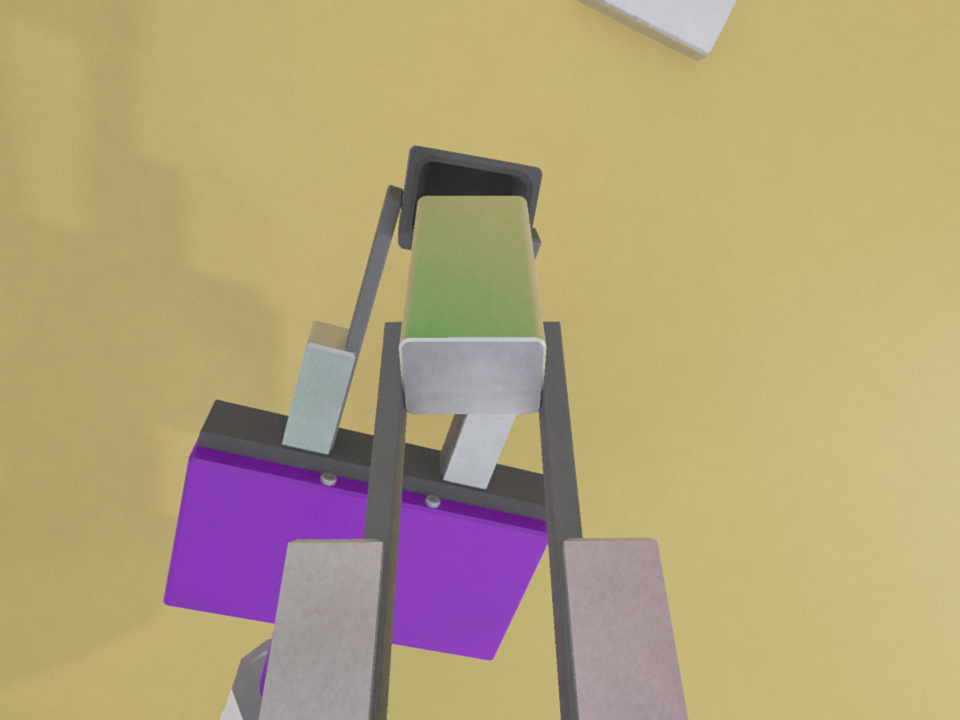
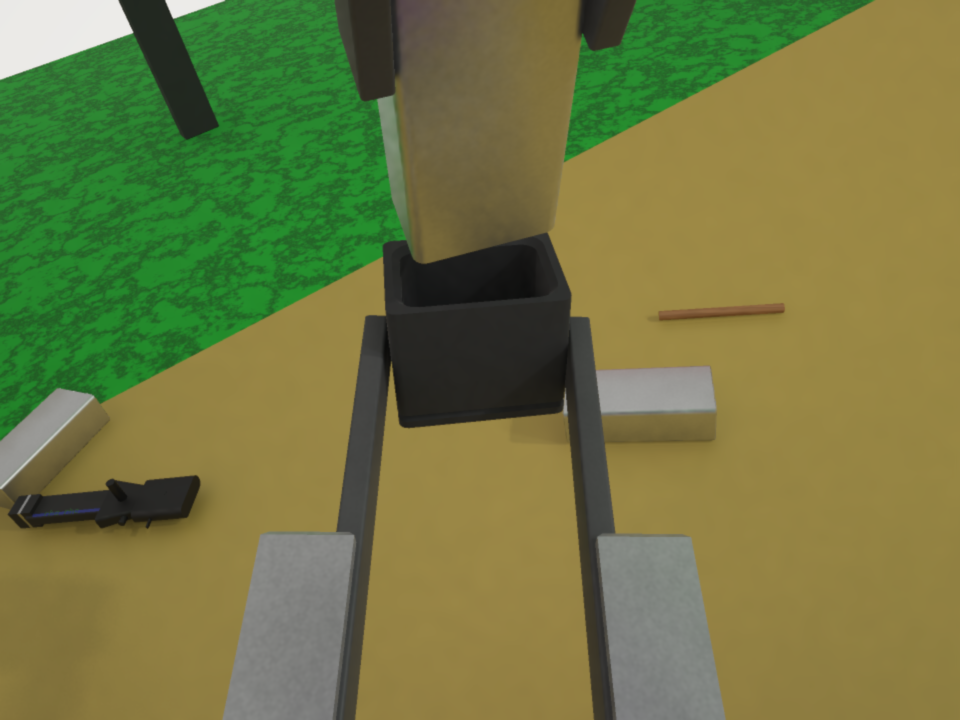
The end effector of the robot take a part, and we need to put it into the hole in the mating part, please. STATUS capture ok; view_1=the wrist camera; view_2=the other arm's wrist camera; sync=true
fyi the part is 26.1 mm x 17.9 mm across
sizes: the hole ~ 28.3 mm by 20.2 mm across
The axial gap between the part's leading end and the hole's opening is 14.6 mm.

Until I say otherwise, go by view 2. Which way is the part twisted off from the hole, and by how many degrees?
Counterclockwise, 11°
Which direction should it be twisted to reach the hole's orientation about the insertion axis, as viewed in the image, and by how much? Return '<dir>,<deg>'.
clockwise,11
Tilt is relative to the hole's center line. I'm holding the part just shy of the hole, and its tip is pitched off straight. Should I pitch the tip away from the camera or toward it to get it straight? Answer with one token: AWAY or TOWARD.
TOWARD
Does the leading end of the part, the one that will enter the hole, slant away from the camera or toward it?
away
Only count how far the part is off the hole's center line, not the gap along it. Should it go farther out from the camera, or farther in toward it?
Farther out from the camera, 3.9 mm.
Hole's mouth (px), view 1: (469, 208)
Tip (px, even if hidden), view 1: (472, 229)
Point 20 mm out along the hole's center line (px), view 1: (477, 215)
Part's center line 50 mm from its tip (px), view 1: (472, 353)
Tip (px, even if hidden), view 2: (472, 210)
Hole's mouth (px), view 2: (472, 268)
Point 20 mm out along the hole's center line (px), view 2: (469, 173)
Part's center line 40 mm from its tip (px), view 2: (471, 11)
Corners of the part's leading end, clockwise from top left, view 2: (392, 192), (522, 161), (554, 229), (417, 265)
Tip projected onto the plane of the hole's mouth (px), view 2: (474, 279)
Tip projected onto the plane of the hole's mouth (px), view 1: (467, 223)
